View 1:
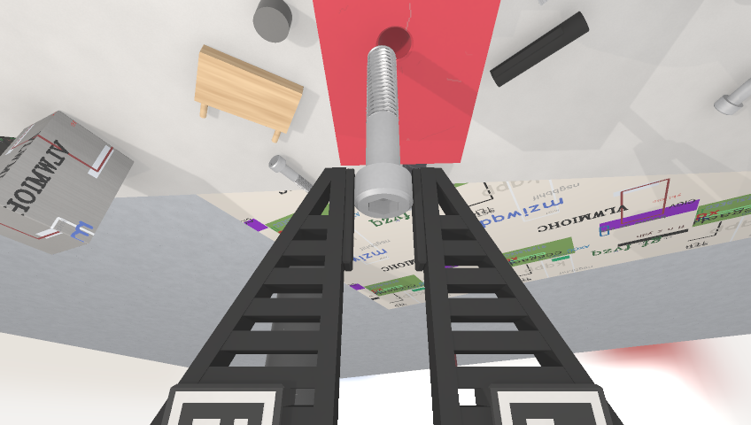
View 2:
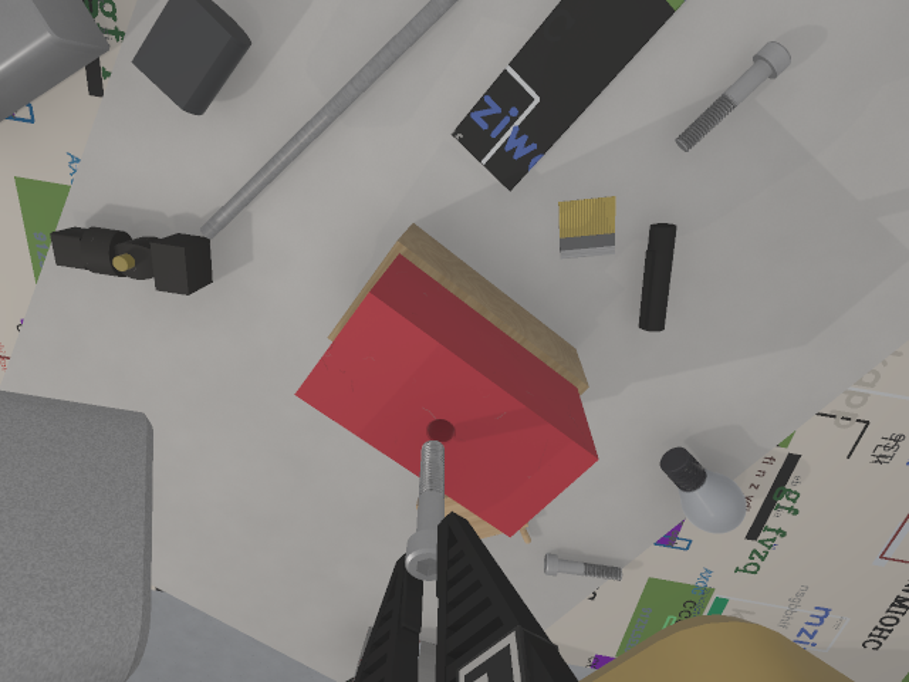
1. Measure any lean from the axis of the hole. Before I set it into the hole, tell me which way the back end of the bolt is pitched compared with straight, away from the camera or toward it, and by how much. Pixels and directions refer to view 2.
Away from the camera by 4°
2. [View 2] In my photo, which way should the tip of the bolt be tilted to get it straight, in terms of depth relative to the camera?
Away from the camera
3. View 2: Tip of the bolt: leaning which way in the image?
Left
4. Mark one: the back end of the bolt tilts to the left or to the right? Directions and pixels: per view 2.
right
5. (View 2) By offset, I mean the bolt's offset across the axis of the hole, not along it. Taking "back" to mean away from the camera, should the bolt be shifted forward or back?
forward
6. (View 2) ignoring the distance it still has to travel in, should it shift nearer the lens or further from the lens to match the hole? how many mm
nearer the lens, 3.4 mm
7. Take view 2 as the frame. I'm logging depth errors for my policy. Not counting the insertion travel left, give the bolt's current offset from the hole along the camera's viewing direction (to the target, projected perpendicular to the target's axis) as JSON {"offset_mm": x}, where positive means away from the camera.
{"offset_mm": 3.4}
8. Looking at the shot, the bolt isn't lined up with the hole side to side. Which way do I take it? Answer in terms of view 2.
Right
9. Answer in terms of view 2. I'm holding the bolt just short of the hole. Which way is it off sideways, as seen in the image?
Left.
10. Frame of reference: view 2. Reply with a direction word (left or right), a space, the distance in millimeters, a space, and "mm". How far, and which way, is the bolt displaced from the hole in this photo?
left 1.5 mm
